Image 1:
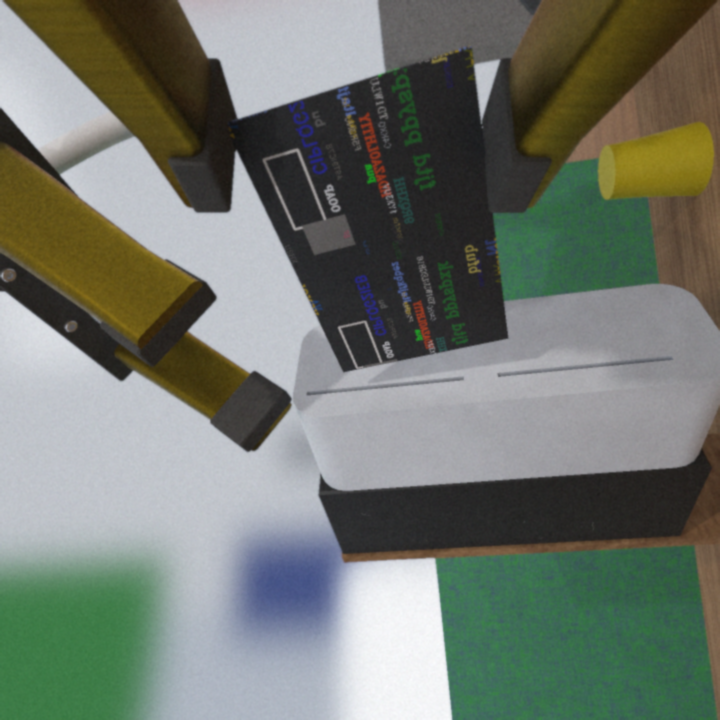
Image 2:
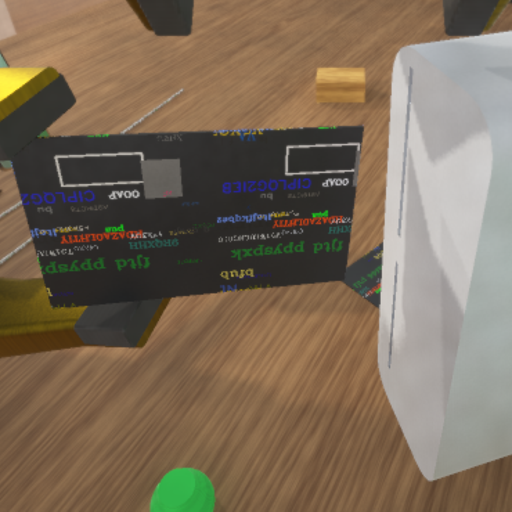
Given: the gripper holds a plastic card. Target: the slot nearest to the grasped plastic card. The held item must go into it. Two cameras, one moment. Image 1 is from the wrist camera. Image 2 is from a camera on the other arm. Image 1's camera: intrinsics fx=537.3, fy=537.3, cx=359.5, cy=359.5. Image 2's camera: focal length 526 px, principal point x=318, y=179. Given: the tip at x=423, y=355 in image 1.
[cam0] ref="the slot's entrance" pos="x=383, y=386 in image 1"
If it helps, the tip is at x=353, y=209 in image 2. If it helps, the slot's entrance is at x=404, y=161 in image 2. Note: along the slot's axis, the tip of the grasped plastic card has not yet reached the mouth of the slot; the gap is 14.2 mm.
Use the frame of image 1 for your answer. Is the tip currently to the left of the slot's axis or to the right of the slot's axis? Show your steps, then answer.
Tip at x=423, y=355, slot at x=383, y=386
Gap along the axis ≈ 14.2 mm
Pushed straight in, it lands at x=427, y=385
Its miss has a component of 43.1 px to the right
Scale that way ≈ 2.92 px/mm
Offset = 43.1 / 2.92 = 14.8 mm
Answer: right
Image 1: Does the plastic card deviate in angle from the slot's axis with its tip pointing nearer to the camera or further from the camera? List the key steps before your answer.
If it were straight, the plastic card would be seen about 46° from end-on
It's seen about 43° from end-on
Its tail end leans 46 - 43 = 3° nearer to the camera, so its tip points further from the camera
Answer: further
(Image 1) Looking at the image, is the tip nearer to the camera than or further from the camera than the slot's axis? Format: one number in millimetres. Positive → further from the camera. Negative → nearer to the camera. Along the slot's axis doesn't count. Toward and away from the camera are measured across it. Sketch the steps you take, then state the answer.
Image 1: tip at x=423, y=355, slot at x=383, y=386
Image 2: tip at x=353, y=209, slot at x=404, y=161
Let g be the gap along the axis, d the offset away from image 1's camera, and s the offset to the right in image 1
s ≈ 14.8 mm
In image 1 it looks 7.0 mm out along the axis: 0.69 g + 0.72 d - 0.04 s = 7.0
In image 2 it looks 17.0 mm out along the axis: 0.93 g - 0.32 d + 0.19 s = 17.0
Solving: g = 14.2 mm, d = -3.1 mm
Answer: -3.1
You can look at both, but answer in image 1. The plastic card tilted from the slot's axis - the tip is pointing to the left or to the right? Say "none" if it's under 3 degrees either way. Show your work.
Tip at x=423, y=355
50 mm back along its center line: x=384, y=228
If it were straight, that would be at x=405, y=216
The difference has a component of 22.2 px to the left
At about 3.91 px/mm, that's 22.2 / 3.91 = 5.7 mm
Its tail end leans asin(5.7 / 50) = 7° that way, so its tip points to the right
Answer: right
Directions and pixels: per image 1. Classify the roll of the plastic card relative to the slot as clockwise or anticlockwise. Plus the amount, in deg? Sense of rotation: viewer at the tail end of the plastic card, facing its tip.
2 degrees anticlockwise
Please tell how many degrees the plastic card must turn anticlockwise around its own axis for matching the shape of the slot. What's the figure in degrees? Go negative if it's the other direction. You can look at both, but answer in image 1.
-2
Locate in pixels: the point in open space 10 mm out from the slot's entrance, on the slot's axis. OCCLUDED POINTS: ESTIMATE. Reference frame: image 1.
x=379, y=365
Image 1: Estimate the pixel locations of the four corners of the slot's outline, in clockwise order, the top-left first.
x=308, y=391, x=462, y=376, x=463, y=380, x=307, y=395
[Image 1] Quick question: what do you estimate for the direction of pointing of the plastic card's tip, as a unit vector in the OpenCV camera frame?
[0.28, 0.65, 0.71]
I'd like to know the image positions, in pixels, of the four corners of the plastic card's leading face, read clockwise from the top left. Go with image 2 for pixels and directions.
x=362, y=130, x=363, y=131, x=345, y=276, x=344, y=275
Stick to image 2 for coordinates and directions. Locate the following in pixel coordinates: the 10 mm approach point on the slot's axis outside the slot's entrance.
x=370, y=167
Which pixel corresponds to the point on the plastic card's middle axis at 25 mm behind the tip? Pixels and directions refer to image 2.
x=267, y=215
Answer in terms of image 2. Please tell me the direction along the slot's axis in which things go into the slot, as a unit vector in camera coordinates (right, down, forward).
[0.96, -0.18, 0.21]
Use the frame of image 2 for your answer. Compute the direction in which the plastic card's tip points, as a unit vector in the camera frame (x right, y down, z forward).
[0.98, -0.06, 0.21]
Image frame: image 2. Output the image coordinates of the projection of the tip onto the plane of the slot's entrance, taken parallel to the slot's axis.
x=398, y=200
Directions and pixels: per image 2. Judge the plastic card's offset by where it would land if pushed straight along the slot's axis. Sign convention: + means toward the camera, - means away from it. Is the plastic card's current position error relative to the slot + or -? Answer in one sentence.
The error is -.
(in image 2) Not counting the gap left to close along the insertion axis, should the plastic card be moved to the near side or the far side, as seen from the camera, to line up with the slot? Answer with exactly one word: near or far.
near
